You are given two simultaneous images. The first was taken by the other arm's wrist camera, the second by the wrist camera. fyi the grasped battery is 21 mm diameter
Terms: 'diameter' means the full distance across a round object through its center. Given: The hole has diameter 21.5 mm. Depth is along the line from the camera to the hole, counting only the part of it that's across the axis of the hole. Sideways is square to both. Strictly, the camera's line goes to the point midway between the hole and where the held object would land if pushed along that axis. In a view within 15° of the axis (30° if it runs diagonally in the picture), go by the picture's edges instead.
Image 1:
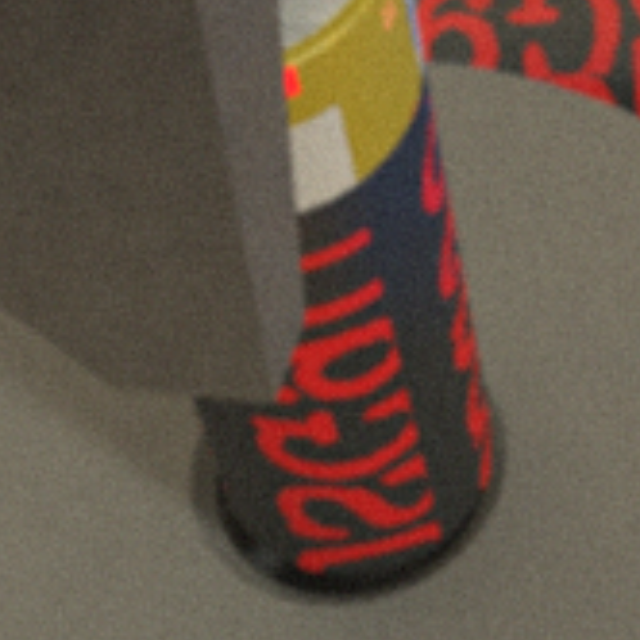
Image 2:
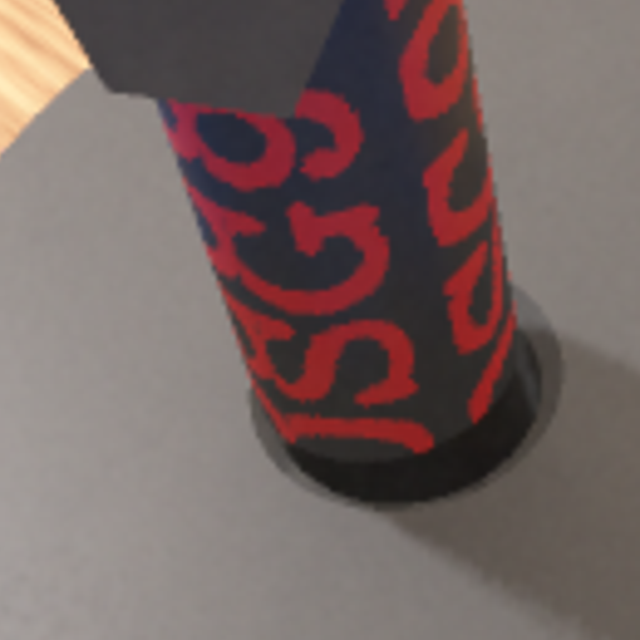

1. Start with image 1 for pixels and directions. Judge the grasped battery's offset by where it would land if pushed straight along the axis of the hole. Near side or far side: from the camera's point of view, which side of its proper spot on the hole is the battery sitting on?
Near side
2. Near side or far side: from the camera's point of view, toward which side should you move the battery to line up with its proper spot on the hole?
Far side
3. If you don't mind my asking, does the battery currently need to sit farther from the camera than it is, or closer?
farther
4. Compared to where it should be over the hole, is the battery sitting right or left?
right
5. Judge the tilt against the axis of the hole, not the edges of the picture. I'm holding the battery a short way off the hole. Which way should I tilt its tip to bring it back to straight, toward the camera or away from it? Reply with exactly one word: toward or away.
toward
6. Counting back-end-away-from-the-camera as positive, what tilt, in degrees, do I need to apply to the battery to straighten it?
5 degrees
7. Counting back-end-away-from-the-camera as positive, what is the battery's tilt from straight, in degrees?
-5 degrees
